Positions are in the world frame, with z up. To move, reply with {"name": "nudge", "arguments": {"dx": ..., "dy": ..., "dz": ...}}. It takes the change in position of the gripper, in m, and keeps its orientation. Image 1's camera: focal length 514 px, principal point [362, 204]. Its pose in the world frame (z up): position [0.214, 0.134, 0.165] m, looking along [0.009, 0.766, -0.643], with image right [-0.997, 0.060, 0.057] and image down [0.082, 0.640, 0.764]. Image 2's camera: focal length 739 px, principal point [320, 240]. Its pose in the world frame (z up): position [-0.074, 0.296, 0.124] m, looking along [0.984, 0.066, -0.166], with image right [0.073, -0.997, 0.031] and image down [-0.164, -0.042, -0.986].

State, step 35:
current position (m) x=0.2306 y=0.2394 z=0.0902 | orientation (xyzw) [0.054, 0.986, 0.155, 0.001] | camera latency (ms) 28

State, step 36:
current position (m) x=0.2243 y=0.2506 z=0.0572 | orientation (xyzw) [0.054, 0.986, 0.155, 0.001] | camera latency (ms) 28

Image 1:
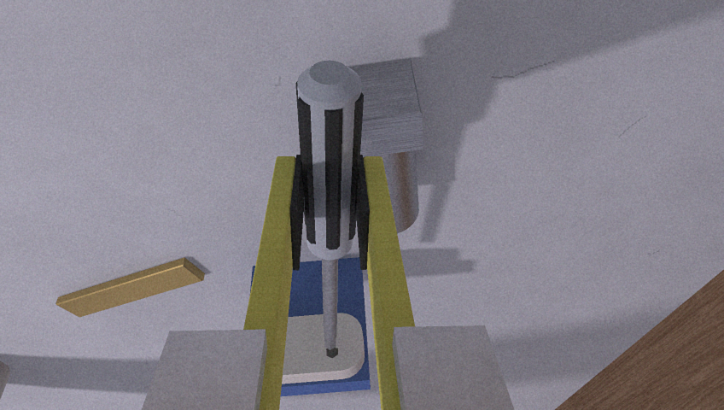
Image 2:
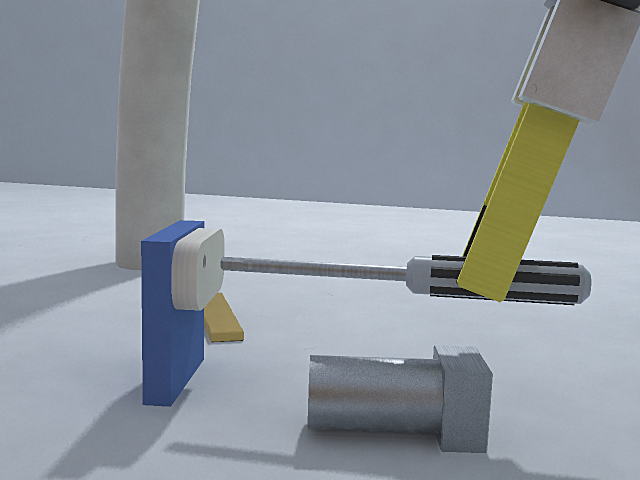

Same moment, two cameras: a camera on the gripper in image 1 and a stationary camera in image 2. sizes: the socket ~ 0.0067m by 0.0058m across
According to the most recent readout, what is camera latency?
28 ms

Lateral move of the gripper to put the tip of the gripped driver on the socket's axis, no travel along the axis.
{"name": "nudge", "arguments": {"dx": -0.0001, "dy": 0.0000, "dz": 0.0003}}

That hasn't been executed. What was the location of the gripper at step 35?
x=0.2306 y=0.2394 z=0.0902
